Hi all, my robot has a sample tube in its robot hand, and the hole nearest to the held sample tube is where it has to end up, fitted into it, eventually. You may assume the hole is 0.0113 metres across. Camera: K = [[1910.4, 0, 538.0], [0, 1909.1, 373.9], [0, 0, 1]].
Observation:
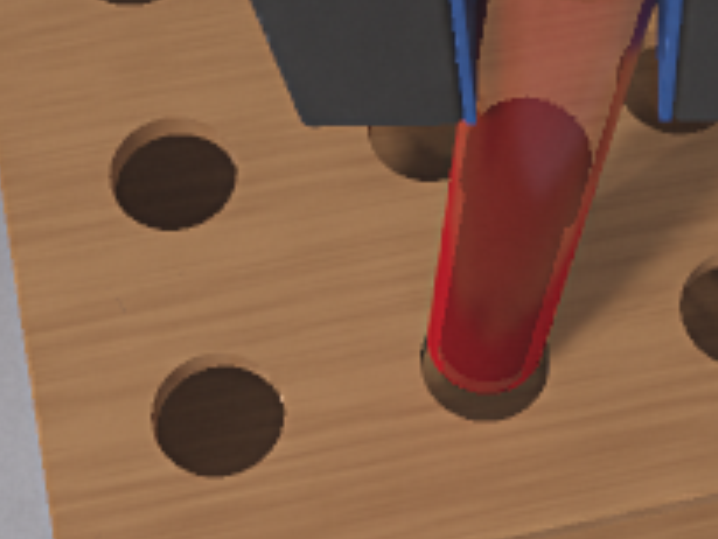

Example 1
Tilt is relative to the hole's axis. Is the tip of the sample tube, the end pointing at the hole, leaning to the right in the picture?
No
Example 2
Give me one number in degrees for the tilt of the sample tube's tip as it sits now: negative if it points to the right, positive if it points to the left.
+4°
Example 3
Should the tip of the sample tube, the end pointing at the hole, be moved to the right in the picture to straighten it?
Yes
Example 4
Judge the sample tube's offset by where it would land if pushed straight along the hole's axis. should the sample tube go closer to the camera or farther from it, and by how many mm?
closer to the camera, 1.6 mm
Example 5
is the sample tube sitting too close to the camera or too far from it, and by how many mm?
too far from the camera, 1.6 mm
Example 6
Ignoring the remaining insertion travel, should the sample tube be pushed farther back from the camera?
No.
